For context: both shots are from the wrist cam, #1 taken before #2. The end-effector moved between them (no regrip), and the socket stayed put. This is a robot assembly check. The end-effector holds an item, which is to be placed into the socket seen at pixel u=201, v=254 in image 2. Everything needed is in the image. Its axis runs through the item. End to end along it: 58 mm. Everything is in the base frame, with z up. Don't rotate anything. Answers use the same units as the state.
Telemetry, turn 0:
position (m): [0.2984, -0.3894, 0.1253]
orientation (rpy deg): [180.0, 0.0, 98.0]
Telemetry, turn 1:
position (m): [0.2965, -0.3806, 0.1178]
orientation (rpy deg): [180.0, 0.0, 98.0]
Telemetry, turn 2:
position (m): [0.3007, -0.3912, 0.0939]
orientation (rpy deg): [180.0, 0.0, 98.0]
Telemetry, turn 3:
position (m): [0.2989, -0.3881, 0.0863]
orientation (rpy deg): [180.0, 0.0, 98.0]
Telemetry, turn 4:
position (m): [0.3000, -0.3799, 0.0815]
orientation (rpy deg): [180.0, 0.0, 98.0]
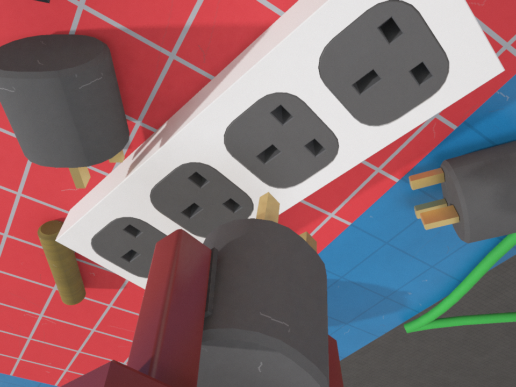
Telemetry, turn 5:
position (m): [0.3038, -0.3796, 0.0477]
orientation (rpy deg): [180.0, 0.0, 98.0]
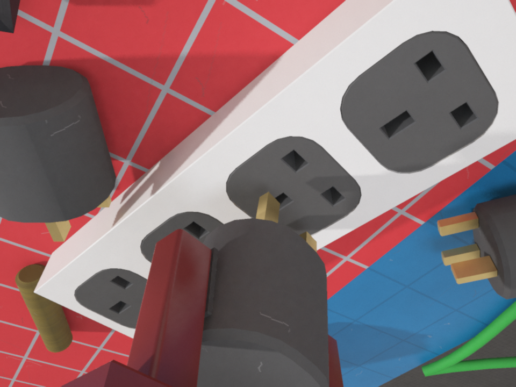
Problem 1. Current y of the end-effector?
-0.3796 m
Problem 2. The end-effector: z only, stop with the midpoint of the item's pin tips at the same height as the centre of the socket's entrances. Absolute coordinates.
[0.3038, -0.3796, 0.0397]
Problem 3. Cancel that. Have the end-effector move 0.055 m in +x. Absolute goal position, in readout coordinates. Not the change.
[0.3588, -0.3796, 0.0477]
